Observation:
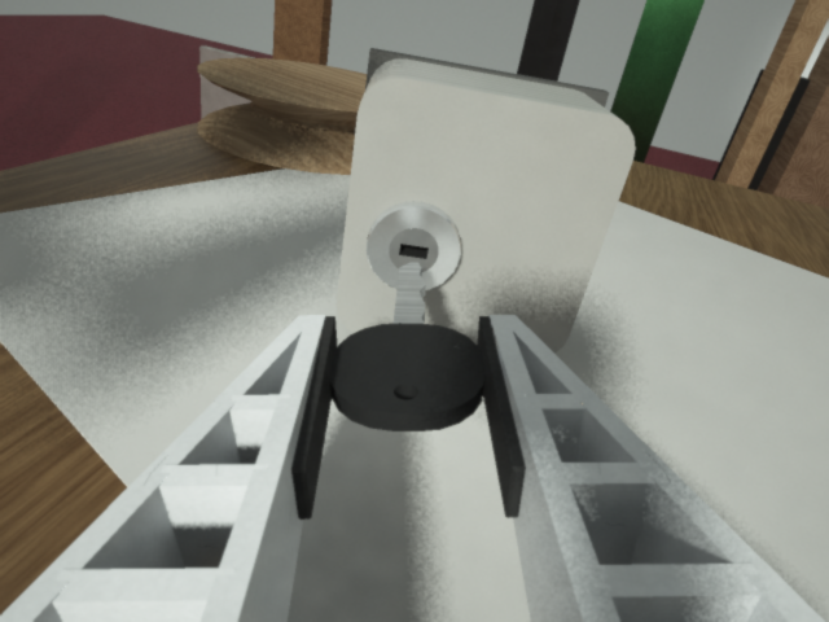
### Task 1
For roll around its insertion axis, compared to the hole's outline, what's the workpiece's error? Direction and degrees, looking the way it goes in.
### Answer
Counterclockwise 9°
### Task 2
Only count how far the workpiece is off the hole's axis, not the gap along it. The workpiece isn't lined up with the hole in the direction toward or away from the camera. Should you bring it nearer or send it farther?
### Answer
Farther
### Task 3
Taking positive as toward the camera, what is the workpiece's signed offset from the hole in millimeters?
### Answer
+1.0 mm
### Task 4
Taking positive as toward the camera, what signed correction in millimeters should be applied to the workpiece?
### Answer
-1.0 mm
